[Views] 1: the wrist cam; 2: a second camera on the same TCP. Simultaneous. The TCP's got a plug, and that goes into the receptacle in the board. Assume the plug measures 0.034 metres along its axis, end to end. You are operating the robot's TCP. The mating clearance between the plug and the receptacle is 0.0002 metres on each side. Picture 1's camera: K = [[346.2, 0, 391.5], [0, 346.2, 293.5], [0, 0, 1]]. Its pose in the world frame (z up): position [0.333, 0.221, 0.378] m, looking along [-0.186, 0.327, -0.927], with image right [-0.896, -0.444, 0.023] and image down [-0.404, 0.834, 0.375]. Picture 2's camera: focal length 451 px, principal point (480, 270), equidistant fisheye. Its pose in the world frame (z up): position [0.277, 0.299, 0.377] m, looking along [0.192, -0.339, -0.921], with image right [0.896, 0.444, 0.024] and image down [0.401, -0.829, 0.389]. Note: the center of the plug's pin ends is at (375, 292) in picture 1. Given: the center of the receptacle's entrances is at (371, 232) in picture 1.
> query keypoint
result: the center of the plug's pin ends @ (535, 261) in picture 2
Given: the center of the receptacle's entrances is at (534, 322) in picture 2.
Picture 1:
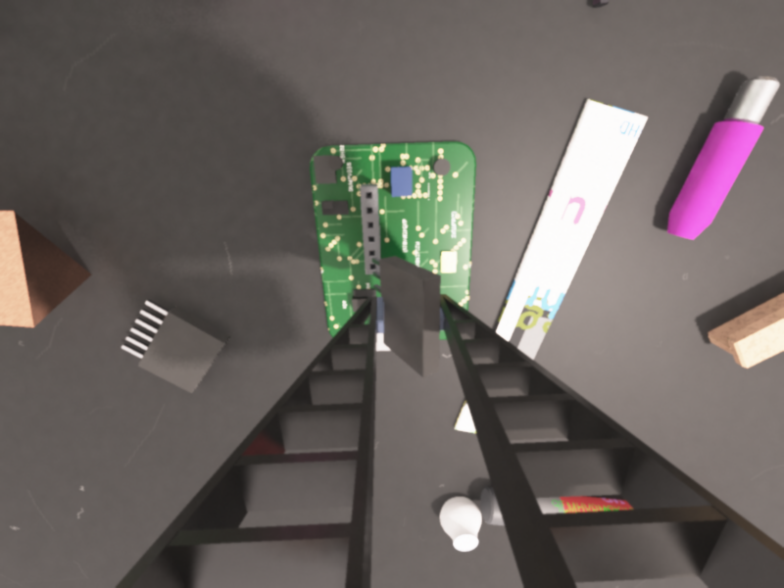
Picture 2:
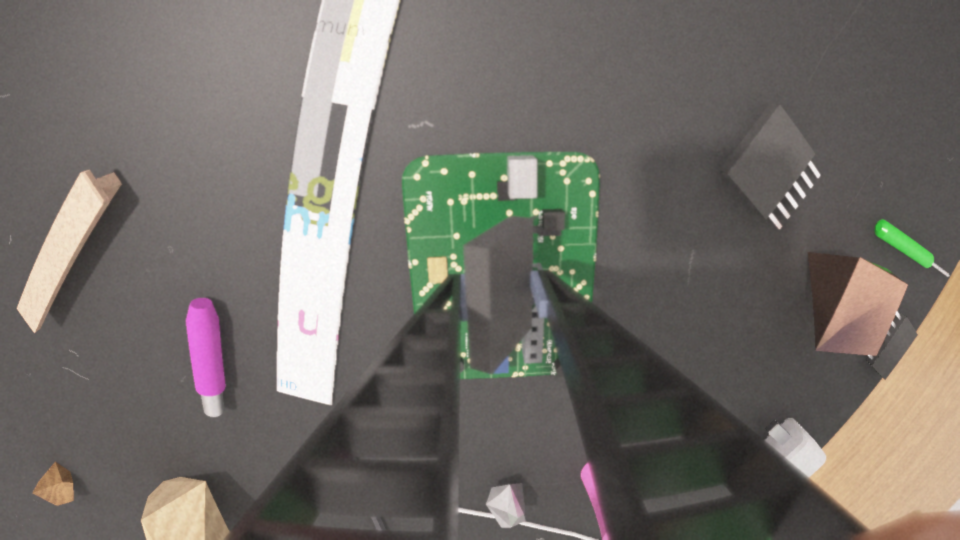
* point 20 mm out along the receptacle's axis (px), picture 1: (368, 246)
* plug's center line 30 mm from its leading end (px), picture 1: (423, 323)
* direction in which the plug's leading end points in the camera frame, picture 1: [-0.51, -0.31, 0.80]
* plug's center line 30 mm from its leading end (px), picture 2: (486, 306)
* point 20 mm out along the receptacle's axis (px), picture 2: (544, 358)
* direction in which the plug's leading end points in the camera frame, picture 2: [0.47, -0.36, 0.81]
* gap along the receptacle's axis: 3.2 mm
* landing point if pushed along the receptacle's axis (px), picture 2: (533, 257)
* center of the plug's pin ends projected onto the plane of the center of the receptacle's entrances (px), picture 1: (375, 289)

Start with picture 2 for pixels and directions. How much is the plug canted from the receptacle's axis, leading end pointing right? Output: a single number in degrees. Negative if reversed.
28

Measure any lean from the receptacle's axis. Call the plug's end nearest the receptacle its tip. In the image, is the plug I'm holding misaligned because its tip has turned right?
Yes

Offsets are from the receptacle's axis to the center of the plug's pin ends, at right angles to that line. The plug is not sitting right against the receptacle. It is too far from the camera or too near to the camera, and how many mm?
Too near to the camera, by 21.0 mm.

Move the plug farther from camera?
Yes
